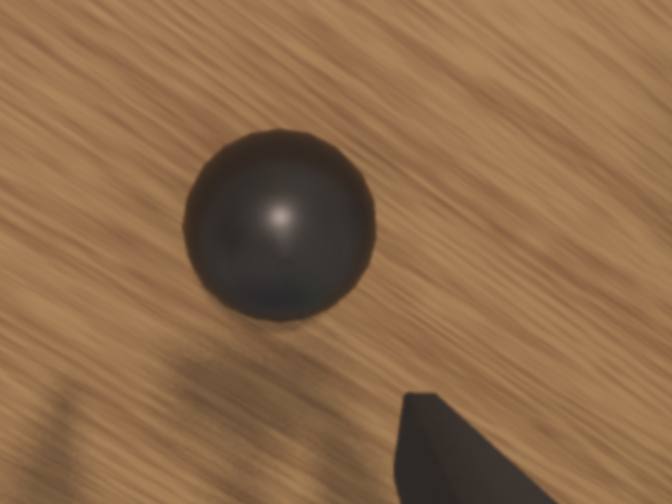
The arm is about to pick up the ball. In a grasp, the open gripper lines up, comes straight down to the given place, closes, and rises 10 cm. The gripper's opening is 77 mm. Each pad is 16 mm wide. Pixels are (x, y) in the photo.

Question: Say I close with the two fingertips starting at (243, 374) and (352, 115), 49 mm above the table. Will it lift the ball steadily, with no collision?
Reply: No
